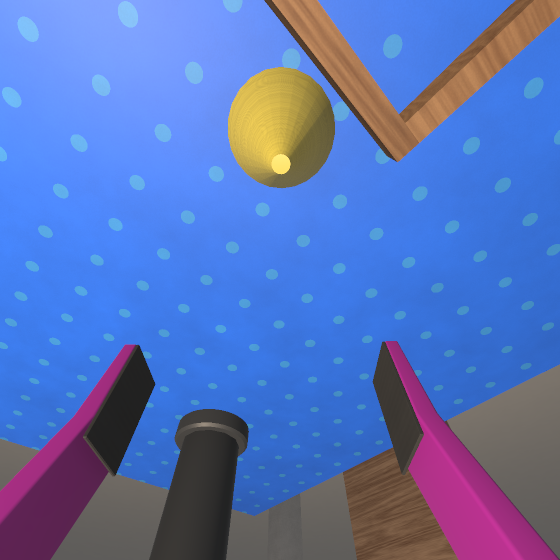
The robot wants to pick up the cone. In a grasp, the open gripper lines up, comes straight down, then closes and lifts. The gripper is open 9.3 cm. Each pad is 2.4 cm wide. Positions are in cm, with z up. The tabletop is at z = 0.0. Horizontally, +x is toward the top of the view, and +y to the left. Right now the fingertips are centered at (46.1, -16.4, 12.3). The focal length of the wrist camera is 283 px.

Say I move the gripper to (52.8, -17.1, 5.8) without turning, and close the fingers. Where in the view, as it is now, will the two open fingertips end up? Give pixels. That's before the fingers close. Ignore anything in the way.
(183, 159) and (380, 154)

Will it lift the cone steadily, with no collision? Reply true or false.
true

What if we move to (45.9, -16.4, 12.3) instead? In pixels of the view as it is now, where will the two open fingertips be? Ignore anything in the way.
(149, 367) and (376, 365)

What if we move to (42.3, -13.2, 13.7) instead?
(87, 447) and (297, 446)

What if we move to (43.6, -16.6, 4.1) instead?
(207, 294) and (340, 292)
